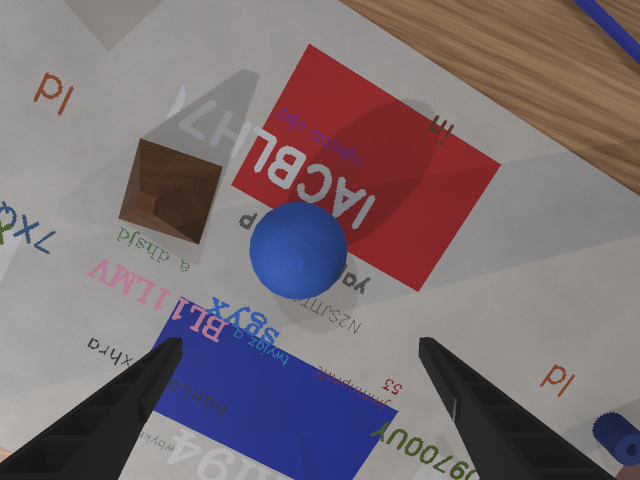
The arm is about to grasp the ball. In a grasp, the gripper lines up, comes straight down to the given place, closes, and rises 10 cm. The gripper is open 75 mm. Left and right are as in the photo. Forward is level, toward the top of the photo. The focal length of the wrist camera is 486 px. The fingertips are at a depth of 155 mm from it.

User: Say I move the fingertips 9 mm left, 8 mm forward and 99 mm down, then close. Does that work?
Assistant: Yes.

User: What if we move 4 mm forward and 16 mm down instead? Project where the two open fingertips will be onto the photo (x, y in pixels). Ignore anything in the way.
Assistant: (193, 316) and (408, 317)

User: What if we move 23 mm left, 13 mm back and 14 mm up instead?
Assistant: (93, 410) and (350, 409)

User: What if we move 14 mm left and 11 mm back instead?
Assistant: (139, 380) and (373, 379)

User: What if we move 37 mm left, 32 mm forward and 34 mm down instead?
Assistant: (97, 227) and (302, 229)

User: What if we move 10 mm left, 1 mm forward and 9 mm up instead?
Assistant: (141, 357) and (393, 357)

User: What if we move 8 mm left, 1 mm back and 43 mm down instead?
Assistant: (188, 304) and (374, 304)

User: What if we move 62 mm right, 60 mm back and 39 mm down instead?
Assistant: (362, 437) and (536, 436)
